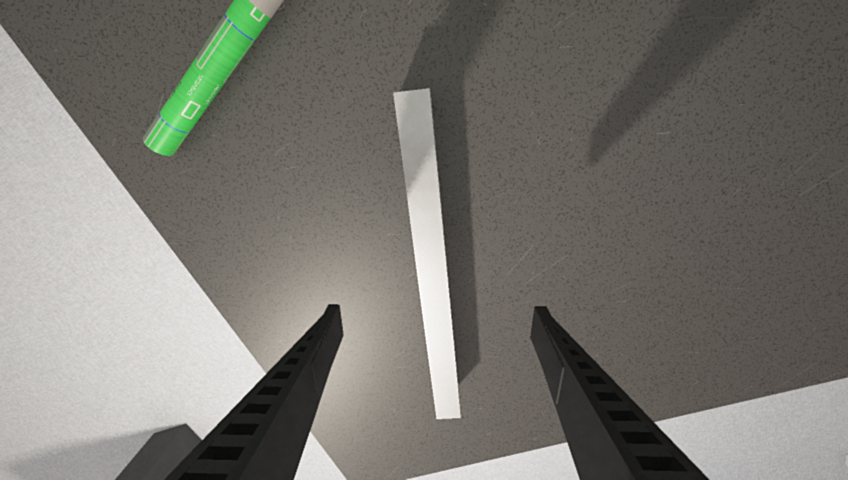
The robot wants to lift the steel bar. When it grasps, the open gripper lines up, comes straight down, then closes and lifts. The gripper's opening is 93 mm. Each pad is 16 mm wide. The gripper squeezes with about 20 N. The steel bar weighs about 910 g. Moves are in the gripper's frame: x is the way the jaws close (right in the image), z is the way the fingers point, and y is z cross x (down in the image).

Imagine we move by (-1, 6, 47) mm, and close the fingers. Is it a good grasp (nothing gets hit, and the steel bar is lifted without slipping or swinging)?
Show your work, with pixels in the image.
Open fingertips: (360, 282) and (509, 282)
Their height above the table: 24 mm
Way in: clear.
The fingers overlap it by 6 mm from their tips.
Width at the pads: 18 mm
Once gripped, the pads press on it about 5° from head-on.
Weight: about 910 g
Center of mass: (434, 276), 1 mm horizontally from the middle of where it's gripped
The pads can hold that.
Answer: Yes

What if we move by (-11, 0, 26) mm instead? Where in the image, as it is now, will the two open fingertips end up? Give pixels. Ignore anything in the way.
(334, 291) and (498, 292)

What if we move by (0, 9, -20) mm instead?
(333, 363) and (541, 366)

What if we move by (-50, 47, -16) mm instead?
(246, 414) and (428, 417)

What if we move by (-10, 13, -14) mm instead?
(316, 360) and (514, 363)

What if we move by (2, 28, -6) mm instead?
(348, 372) and (532, 375)

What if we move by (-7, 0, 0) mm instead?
(327, 320) and (516, 321)

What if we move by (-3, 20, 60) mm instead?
(363, 291) and (500, 291)

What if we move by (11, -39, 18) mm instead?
(365, 234) and (554, 234)
